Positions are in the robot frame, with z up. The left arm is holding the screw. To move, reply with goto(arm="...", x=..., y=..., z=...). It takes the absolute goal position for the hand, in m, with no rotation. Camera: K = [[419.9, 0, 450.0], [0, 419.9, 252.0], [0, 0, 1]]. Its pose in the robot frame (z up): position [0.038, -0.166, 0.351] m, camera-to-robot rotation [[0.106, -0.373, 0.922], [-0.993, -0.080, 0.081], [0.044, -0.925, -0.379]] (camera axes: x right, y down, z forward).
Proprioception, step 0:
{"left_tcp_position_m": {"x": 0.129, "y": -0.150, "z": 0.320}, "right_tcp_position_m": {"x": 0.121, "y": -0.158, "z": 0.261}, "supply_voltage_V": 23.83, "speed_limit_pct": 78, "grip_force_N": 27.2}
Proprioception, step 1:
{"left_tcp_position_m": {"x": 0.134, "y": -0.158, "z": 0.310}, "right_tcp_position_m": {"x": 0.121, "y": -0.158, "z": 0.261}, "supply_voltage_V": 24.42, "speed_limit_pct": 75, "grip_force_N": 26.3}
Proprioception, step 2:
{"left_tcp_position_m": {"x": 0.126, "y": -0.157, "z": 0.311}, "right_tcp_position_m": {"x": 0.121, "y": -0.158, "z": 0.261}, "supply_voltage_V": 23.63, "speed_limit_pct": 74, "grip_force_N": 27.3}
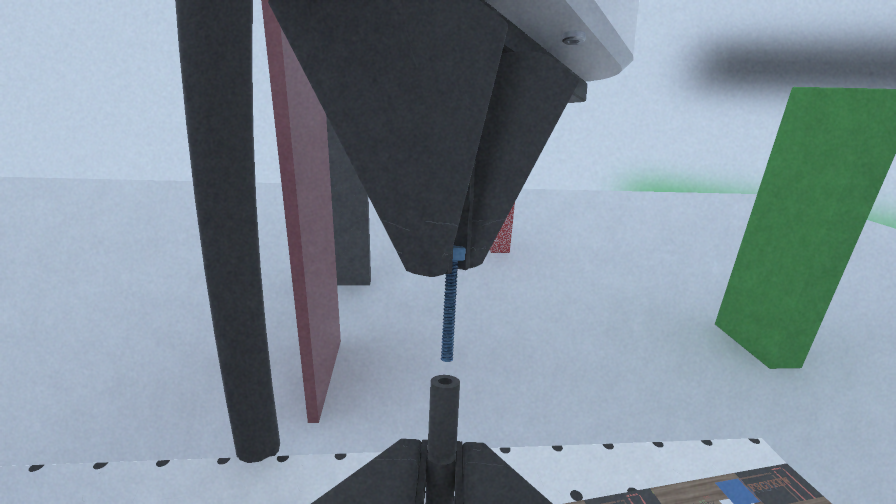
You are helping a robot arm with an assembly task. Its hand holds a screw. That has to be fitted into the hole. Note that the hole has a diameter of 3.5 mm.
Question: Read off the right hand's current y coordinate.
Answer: -0.158 m
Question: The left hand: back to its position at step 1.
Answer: goto(arm="left", x=0.134, y=-0.158, z=0.310)
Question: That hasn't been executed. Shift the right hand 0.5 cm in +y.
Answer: goto(arm="right", x=0.121, y=-0.153, z=0.261)
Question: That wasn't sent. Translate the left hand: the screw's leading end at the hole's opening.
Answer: goto(arm="left", x=0.127, y=-0.157, z=0.304)
